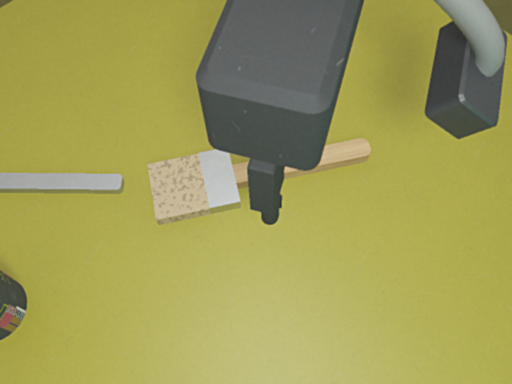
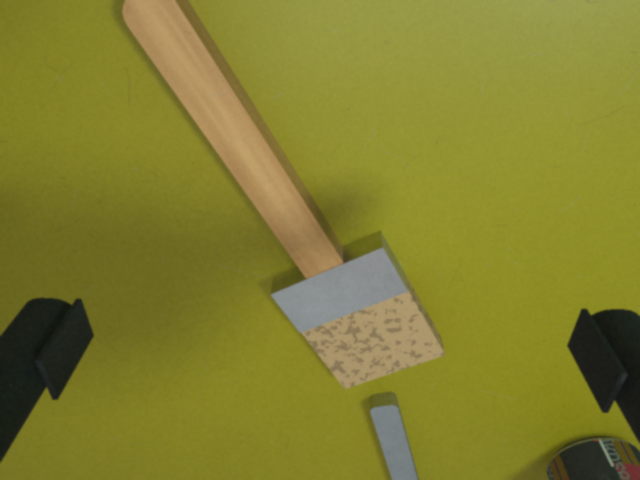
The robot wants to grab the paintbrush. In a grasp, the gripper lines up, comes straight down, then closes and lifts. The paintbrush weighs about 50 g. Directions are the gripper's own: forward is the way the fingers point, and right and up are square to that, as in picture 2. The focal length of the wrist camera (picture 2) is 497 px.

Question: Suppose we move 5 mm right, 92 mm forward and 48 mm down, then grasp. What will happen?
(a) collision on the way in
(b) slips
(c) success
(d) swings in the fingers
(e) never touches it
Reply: c
